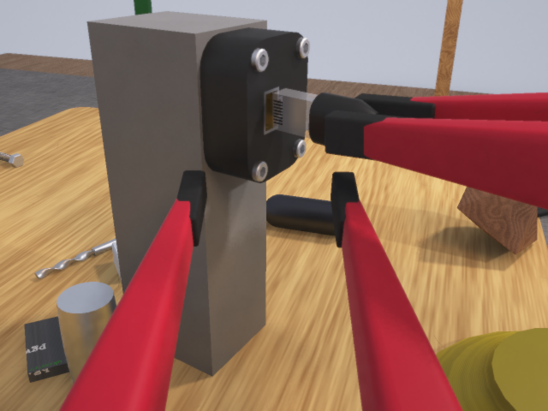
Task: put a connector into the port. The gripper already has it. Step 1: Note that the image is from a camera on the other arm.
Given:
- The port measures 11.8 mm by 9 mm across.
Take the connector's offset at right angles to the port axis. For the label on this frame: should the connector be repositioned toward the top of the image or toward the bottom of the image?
Bottom

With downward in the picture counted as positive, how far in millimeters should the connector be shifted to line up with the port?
+1 mm

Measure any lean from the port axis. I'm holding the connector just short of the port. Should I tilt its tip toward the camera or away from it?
Toward the camera.

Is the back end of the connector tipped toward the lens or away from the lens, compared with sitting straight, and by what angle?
Toward the lens, 3.9°

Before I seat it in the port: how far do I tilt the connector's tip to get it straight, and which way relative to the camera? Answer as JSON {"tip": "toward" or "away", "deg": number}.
{"tip": "toward", "deg": 3.9}

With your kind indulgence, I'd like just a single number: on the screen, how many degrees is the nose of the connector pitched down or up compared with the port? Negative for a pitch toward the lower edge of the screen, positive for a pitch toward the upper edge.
+2.4°

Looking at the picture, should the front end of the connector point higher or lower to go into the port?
lower
